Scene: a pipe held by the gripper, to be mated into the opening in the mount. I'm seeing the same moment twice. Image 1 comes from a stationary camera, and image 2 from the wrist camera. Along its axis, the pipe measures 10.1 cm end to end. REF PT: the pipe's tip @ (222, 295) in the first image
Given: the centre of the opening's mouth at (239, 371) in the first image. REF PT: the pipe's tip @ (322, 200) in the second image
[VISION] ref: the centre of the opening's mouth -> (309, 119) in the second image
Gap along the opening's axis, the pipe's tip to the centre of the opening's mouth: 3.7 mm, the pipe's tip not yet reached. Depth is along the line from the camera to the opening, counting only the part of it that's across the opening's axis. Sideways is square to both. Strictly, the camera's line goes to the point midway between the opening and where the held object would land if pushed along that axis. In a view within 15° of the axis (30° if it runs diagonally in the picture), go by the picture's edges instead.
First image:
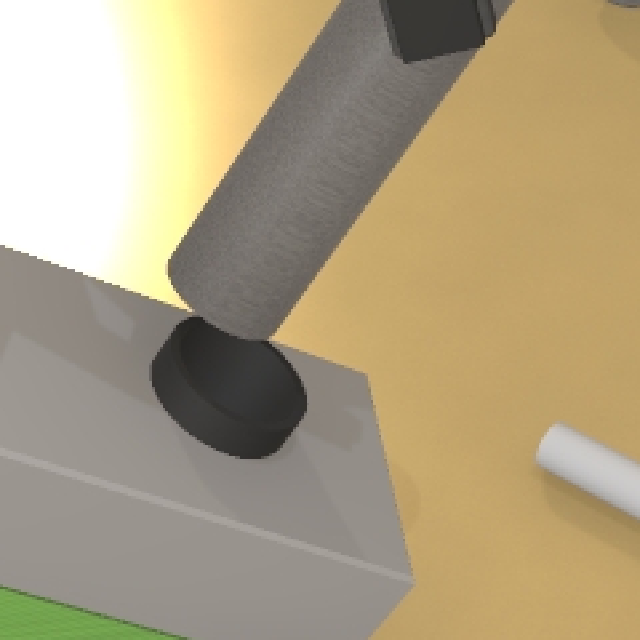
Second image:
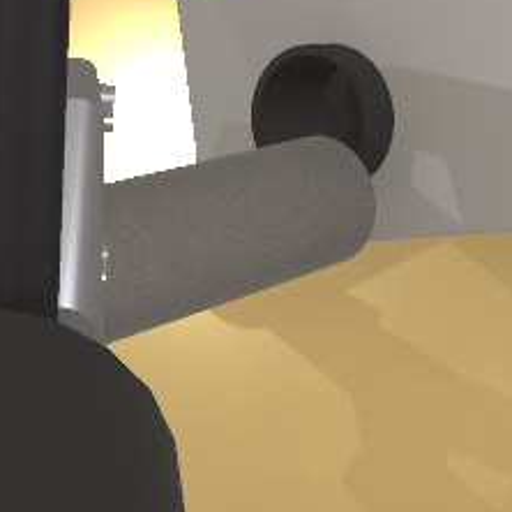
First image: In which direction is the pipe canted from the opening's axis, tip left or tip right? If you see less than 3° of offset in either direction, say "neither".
neither
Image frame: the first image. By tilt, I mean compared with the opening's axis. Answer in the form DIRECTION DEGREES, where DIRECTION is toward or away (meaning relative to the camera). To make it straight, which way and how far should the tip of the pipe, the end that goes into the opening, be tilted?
away 4
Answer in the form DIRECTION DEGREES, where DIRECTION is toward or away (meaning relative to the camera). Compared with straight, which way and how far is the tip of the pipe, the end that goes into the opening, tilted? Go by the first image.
toward 4
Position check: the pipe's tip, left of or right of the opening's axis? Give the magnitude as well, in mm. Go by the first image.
9.2 mm left
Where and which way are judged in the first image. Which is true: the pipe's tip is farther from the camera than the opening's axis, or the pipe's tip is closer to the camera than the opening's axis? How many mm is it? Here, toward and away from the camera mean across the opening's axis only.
9.9 mm farther
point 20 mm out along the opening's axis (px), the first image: (304, 281)
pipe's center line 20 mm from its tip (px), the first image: (288, 200)
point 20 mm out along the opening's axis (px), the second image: (231, 128)
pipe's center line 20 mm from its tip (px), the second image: (242, 223)
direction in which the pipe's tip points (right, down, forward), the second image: [0.74, -0.13, 0.66]
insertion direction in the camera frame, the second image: [0.72, -0.06, 0.69]
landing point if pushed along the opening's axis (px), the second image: (335, 197)
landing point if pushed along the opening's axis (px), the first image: (211, 311)
